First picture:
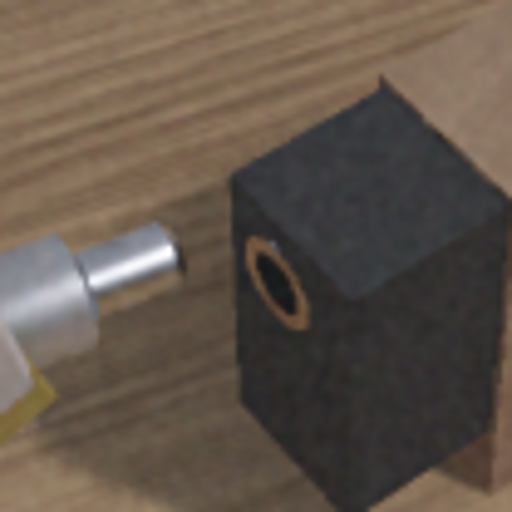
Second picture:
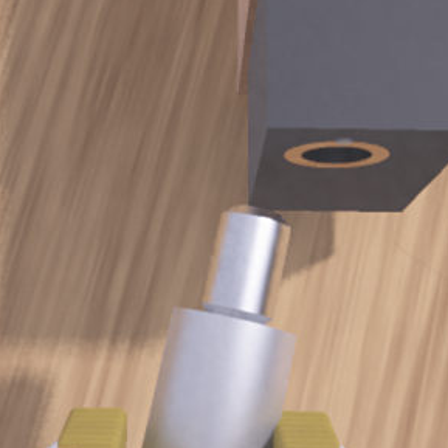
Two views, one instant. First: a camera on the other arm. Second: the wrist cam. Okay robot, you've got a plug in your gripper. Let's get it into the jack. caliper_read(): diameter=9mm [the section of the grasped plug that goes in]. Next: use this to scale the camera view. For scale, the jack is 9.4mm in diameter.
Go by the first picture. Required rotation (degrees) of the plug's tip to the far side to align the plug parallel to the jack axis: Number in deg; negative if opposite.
8.1
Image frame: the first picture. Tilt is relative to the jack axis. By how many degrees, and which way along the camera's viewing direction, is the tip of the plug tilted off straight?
8.1° toward the camera
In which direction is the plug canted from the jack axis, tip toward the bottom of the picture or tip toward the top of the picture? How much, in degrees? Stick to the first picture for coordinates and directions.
8.9° down
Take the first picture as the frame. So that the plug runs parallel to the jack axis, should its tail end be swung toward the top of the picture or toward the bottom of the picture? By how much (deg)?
8.9° down
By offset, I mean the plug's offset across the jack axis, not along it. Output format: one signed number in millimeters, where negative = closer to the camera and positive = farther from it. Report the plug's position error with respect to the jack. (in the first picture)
4
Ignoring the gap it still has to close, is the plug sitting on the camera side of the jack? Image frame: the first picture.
No
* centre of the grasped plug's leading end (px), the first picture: (176, 250)
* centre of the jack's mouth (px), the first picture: (277, 283)
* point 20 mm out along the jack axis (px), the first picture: (149, 360)
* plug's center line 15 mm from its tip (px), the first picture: (68, 292)
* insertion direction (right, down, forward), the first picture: [0.79, -0.45, 0.41]
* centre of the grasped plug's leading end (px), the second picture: (258, 211)
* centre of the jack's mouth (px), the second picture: (336, 154)
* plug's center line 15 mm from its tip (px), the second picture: (232, 330)
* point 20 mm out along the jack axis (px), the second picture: (340, 310)
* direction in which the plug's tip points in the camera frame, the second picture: [0.22, -0.93, 0.28]
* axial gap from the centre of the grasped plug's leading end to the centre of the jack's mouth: 8 mm
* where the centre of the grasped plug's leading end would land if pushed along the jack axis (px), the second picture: (257, 148)
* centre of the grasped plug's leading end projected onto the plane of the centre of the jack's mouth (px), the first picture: (228, 220)
